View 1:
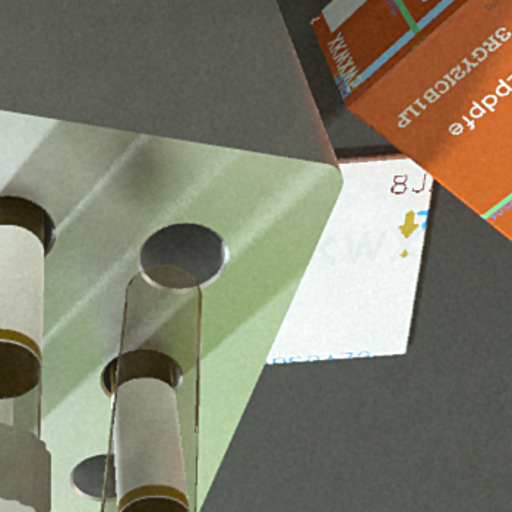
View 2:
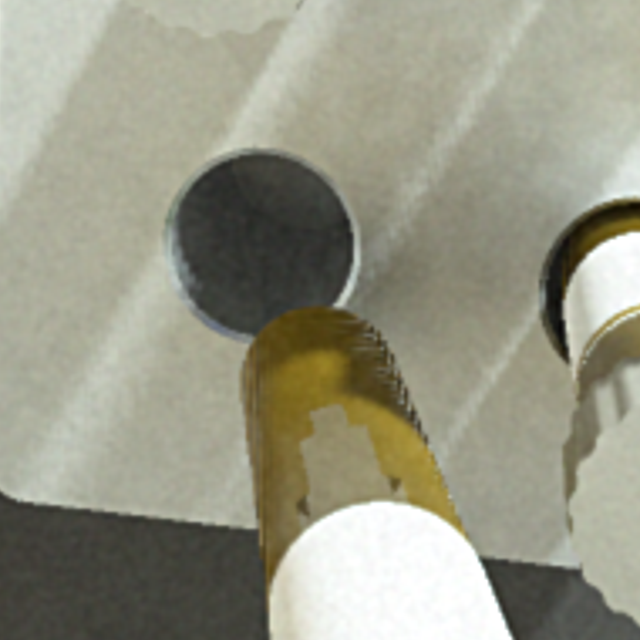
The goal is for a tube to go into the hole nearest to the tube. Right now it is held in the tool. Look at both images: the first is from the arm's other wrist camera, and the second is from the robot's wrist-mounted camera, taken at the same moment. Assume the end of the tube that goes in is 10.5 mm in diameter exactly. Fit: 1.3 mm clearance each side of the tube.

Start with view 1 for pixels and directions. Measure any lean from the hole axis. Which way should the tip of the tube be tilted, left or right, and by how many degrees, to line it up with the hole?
Left, 7 degrees
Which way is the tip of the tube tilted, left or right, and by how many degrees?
Right, 7 degrees
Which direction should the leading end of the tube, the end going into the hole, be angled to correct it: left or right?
left
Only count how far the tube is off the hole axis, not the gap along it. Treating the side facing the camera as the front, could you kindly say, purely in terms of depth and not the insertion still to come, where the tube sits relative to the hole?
In front of it
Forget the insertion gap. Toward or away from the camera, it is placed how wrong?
Too much toward the camera
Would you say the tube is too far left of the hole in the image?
Yes
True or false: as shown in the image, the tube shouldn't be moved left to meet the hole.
True
